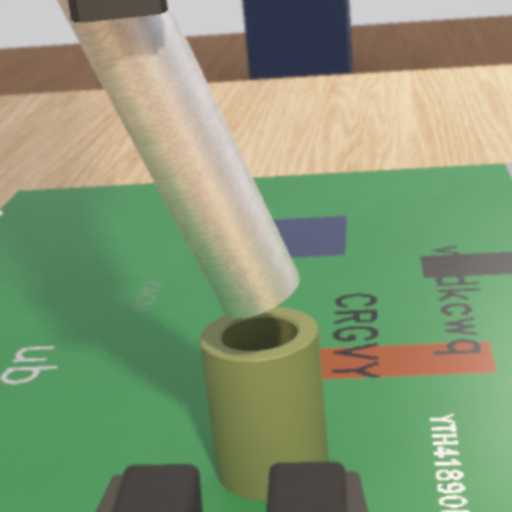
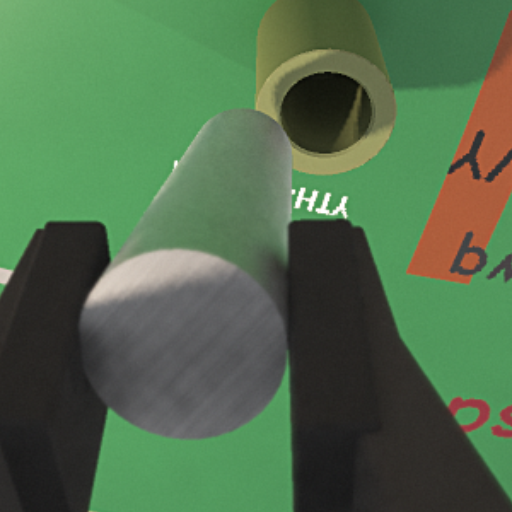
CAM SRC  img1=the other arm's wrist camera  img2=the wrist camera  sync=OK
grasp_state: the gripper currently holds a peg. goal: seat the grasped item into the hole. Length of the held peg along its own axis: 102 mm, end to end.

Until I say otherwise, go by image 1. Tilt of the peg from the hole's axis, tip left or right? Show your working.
Tip at x=260, y=292
50 mm back along its center line: x=176, y=125
If it were straight, that would be at x=241, y=104
The difference has a component of 66.4 px left
At about 4.16 px/mm, that's 66.4 / 4.16 = 16.0 mm
Its rear end leans asin(16.0 / 50) = 19° that way, so its tip points right
Answer: Right

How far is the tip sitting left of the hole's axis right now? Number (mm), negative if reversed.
-1.6

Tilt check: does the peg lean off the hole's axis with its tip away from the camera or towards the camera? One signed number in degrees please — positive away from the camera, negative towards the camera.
4

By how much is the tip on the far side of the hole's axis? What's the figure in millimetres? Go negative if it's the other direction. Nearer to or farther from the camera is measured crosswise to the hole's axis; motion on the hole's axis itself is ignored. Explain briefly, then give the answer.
Image 1: tip at x=260, y=292, hole at x=258, y=331
Image 2: tip at x=242, y=157, hole at x=326, y=115
Let g be the gap along the axis, d the offset away from image 1's camera, and s the offset to the right in image 1
s ≈ 1.6 mm
In image 1 it looks 10.3 mm out along the axis: 0.9 g + 0.44 d = 10.3
In image 2 it looks -19.6 mm across the axis (right is positive): 0.97 d - 0.26 s = -19.6
Solving: g = 21.1 mm, d = -19.8 mm
Answer: -19.8
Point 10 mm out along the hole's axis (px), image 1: x=255, y=300
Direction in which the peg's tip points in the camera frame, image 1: [0.38, 0.80, 0.46]
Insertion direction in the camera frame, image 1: [0.07, 0.91, 0.40]
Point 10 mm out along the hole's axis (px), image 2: x=329, y=135
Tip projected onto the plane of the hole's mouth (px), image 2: x=244, y=113
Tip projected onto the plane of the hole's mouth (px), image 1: x=268, y=363
